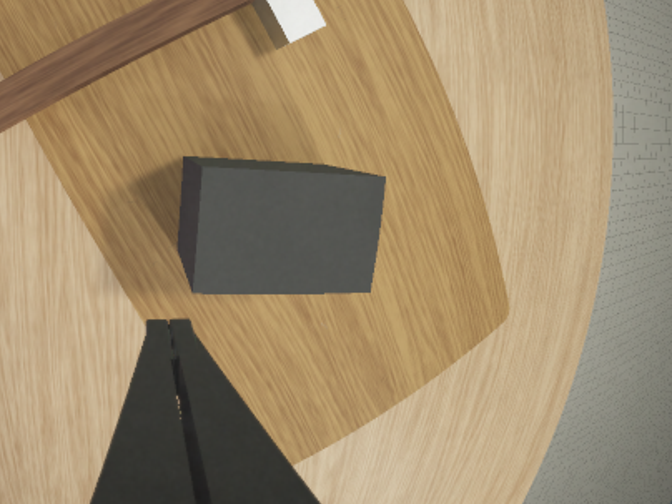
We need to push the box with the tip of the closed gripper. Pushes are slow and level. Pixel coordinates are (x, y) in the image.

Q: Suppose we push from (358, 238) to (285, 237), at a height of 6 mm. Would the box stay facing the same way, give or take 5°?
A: No.
